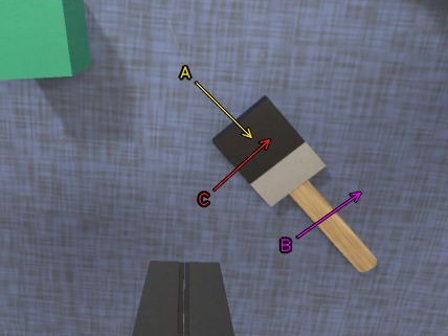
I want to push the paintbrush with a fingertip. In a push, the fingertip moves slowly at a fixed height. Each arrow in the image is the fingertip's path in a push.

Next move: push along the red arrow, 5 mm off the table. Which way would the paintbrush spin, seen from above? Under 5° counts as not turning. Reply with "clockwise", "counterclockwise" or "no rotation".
clockwise
